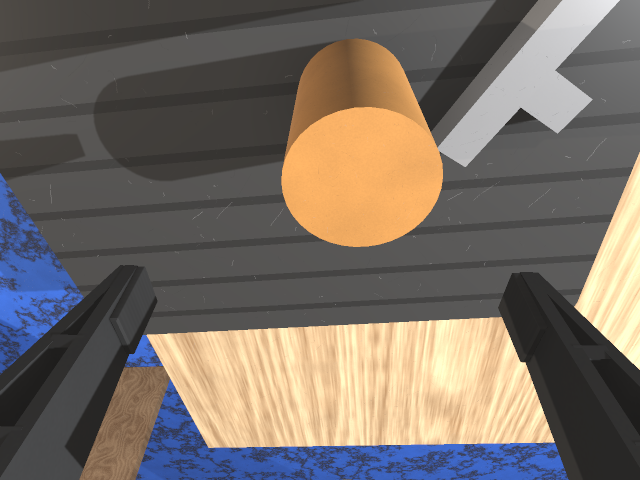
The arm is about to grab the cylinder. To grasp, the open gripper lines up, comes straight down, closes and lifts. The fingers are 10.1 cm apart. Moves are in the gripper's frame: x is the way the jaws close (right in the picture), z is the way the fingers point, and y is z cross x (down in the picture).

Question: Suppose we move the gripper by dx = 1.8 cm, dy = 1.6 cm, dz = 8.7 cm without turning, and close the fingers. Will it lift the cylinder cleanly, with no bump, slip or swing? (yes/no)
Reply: yes

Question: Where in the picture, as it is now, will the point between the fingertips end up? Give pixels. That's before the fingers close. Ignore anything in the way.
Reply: (367, 179)

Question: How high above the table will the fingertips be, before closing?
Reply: 8.6 cm

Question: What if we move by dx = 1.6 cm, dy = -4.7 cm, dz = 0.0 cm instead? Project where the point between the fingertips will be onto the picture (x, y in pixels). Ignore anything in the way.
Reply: (405, 131)

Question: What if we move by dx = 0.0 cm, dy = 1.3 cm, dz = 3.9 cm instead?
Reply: (327, 237)
